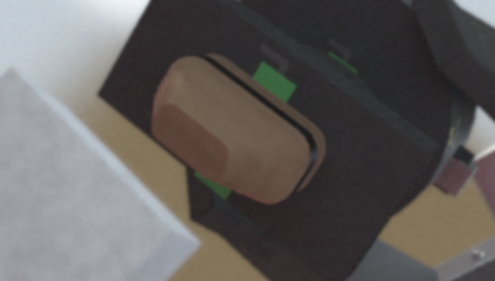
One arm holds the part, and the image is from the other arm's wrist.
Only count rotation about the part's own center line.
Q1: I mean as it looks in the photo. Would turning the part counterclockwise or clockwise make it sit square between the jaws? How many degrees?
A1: 24 deg clockwise
